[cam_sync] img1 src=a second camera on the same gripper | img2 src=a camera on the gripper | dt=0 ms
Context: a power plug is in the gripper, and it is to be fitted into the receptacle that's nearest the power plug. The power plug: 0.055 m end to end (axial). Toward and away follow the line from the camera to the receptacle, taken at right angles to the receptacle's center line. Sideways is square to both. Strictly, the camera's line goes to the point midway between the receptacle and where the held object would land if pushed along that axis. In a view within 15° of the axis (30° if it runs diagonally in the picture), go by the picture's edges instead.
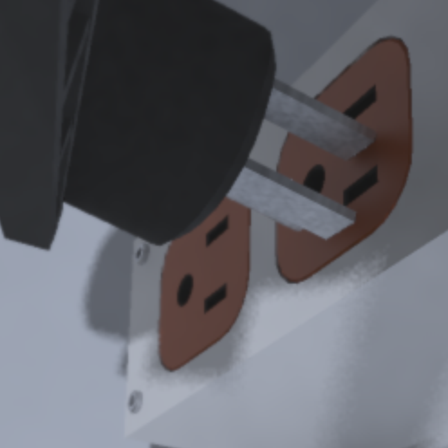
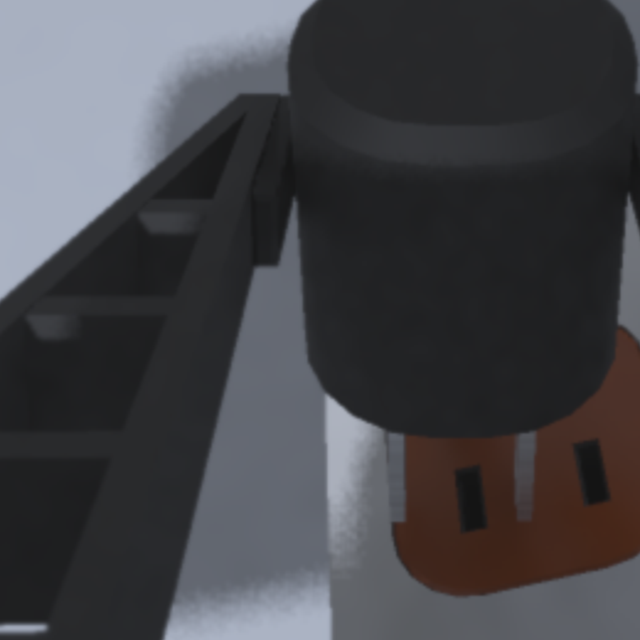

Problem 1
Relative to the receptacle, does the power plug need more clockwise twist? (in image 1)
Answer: No.
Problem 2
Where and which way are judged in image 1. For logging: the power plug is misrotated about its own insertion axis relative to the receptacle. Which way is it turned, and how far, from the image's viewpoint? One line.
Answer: clockwise 5 degrees
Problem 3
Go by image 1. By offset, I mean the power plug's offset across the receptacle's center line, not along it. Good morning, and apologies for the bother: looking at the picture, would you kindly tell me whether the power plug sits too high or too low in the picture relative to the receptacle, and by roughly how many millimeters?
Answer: Too low, by 5.0 mm
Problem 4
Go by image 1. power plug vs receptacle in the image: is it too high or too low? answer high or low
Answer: low
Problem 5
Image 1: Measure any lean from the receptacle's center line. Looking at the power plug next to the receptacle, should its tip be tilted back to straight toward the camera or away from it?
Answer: Its tip should be tilted back away from the camera.
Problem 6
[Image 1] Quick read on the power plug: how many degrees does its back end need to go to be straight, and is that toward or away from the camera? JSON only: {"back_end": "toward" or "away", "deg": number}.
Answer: {"back_end": "toward", "deg": 7}
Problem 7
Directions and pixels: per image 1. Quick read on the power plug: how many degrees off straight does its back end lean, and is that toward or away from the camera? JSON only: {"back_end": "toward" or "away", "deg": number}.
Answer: {"back_end": "away", "deg": 7}
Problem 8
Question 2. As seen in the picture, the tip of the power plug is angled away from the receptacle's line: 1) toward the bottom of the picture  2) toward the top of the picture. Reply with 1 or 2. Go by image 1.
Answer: 1
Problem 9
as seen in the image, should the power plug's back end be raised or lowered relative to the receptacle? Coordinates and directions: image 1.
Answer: it should be lowered.
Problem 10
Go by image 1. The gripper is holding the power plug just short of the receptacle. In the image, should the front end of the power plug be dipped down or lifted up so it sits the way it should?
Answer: up
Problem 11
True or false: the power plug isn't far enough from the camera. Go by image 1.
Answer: True
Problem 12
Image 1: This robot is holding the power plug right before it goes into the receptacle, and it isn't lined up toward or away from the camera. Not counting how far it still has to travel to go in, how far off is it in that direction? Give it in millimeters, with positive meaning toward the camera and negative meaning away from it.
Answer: +4.5 mm
